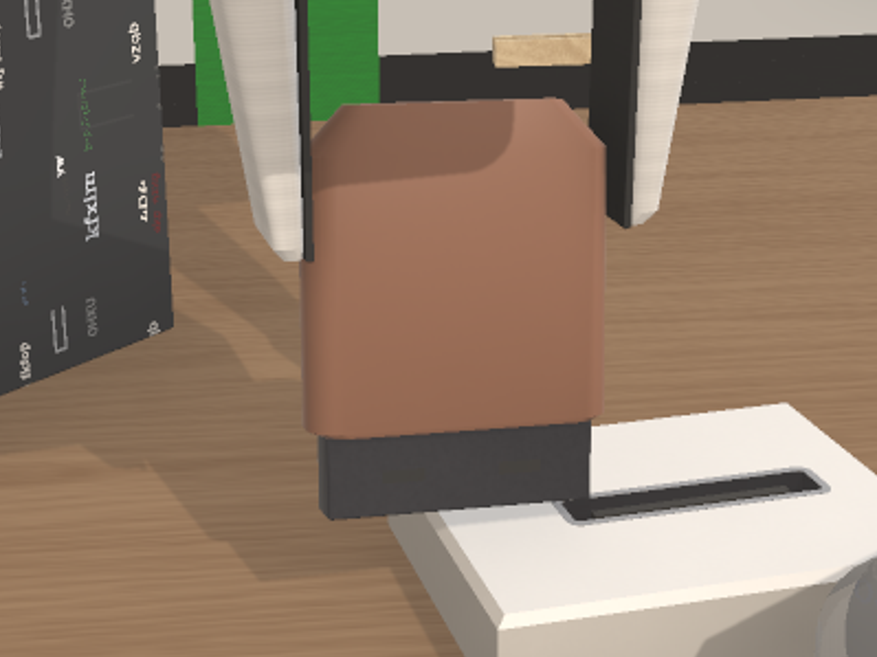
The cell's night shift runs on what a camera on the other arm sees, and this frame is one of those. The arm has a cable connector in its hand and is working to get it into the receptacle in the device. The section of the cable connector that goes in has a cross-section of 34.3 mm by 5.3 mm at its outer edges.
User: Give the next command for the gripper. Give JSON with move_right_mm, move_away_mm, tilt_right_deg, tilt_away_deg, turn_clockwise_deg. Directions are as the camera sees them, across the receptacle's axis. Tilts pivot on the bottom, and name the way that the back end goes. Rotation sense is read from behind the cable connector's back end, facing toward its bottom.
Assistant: {"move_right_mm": 29.8, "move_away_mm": 15.1, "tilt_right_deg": 2, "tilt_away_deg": -12, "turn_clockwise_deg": 1}
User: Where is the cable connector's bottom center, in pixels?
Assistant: (455, 504)
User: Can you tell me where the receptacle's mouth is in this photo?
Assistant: (692, 495)
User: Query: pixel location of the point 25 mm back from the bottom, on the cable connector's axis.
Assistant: (454, 308)
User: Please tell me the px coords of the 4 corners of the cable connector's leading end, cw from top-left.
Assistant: (318, 509), (575, 488), (591, 499), (328, 521)
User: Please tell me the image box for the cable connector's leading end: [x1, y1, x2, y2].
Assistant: [318, 488, 591, 521]
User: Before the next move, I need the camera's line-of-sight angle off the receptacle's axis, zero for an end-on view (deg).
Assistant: 62.9 degrees
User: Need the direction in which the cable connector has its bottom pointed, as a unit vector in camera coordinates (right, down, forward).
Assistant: [0.02, 0.99, 0.15]
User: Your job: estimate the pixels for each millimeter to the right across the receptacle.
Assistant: 7.8
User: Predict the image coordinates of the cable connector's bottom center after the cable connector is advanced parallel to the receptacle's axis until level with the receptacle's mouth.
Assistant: (455, 536)
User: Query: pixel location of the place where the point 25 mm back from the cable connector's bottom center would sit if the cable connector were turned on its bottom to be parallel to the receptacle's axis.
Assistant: (457, 319)
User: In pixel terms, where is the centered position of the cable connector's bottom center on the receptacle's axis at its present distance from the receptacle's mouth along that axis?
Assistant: (694, 464)
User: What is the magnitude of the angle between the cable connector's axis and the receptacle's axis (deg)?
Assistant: 12.4 degrees
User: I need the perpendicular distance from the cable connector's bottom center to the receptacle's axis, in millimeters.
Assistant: 33 mm
